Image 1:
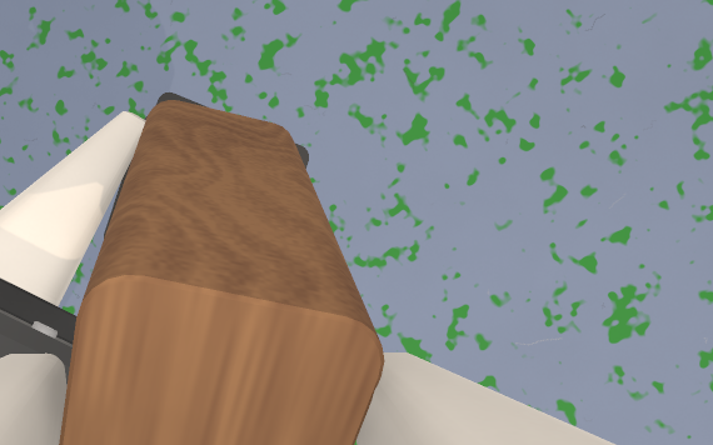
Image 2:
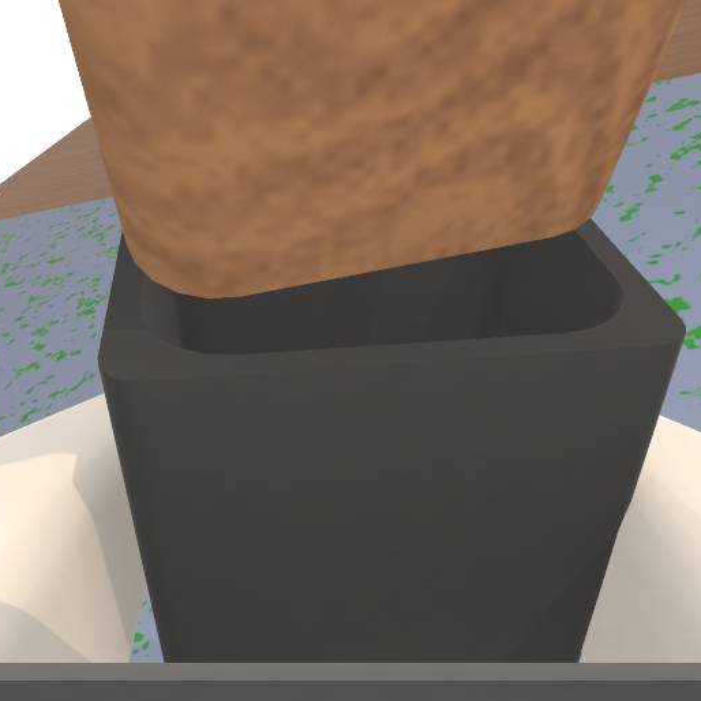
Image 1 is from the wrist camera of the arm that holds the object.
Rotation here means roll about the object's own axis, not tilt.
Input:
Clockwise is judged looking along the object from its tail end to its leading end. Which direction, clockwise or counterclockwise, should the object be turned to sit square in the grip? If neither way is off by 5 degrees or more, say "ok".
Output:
Counterclockwise

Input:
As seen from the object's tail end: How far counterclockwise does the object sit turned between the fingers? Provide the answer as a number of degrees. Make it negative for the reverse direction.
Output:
-12.5
